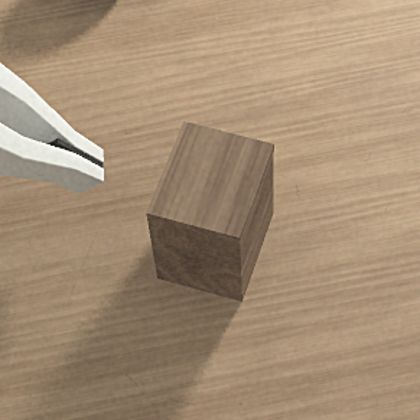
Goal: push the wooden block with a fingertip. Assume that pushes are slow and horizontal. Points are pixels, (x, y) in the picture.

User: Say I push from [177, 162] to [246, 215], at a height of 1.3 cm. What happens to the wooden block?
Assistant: It slides, and turns clockwise by about 40° (seen from above).
